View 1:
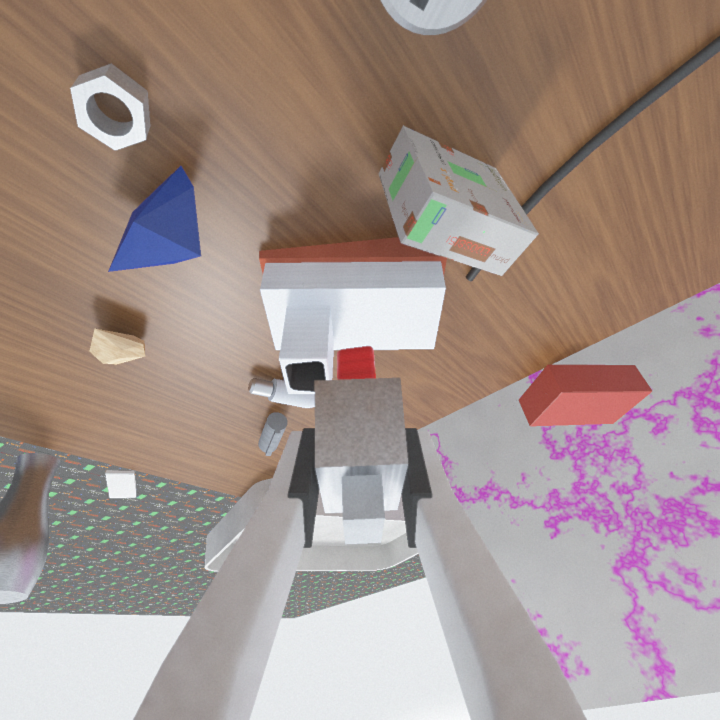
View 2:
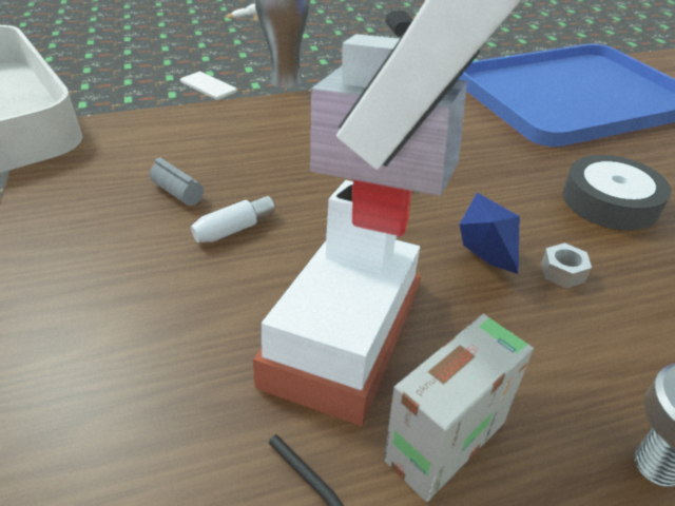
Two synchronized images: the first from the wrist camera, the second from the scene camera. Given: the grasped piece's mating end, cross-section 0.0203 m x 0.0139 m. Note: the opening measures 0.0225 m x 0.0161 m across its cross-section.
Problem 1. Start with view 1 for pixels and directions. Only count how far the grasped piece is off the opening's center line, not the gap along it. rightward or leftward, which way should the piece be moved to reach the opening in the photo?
leftward
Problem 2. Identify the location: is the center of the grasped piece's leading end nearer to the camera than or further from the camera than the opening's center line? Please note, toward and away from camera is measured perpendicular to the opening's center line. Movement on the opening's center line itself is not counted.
nearer
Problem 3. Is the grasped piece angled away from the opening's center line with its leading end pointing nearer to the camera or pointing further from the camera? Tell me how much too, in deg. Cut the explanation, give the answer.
2° nearer
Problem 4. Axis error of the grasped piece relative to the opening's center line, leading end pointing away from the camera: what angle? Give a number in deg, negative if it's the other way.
-2
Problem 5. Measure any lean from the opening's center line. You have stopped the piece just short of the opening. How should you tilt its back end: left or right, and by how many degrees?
Left, 3°
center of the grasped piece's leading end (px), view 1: (355, 360)
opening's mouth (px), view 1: (306, 377)
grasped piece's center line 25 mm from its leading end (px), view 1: (358, 418)
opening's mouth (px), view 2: (366, 195)
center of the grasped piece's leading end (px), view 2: (382, 222)
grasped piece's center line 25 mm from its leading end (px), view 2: (386, 161)
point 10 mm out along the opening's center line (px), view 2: (368, 173)
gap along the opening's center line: 1.7 mm
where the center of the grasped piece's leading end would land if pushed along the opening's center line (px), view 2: (381, 226)
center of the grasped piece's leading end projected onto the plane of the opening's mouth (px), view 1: (355, 357)
